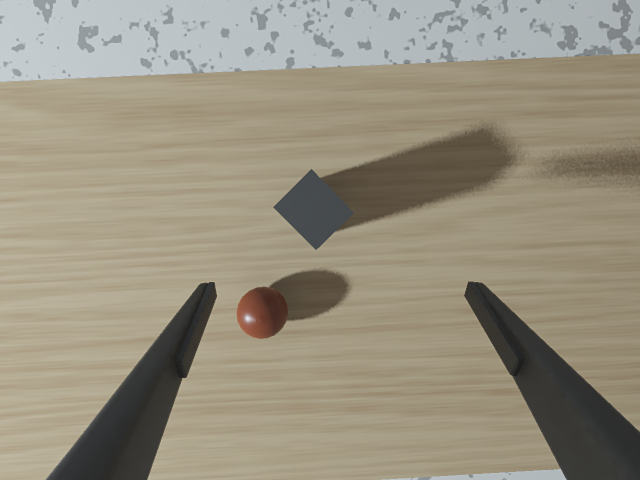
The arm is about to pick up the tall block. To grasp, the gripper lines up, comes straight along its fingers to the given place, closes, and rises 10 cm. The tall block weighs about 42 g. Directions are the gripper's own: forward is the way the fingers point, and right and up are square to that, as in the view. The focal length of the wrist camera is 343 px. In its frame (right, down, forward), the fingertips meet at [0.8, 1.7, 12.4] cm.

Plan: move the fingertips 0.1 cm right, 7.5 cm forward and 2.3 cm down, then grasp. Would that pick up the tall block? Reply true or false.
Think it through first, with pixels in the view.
Open fingertips: [256, 238] and [410, 238]
Their height above the table: 2.7 cm
Way in: clear.
The fingers overlap it by 1.0 cm from their tips.
They only catch its edge, so the first finger pushes it aside.
Answer: false

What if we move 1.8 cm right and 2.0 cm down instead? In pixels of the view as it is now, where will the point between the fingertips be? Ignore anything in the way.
[384, 328]

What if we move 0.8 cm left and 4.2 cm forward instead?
[318, 232]
